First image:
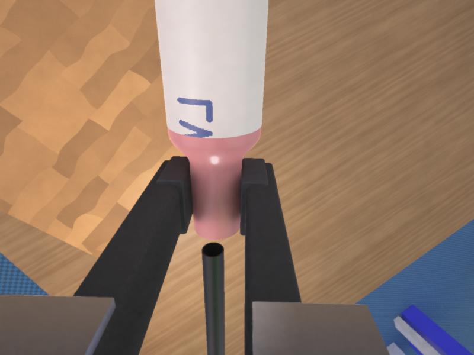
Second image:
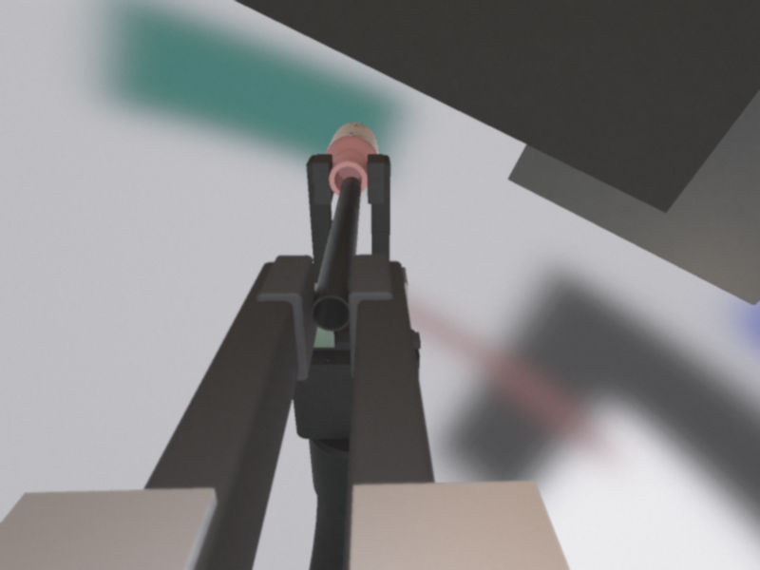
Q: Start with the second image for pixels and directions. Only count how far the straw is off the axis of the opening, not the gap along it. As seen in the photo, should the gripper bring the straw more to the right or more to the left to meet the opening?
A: It should bring it more to the left.
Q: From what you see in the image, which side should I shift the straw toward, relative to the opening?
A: The left
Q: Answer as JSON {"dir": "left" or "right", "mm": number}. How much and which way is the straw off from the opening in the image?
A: {"dir": "right", "mm": 2.2}
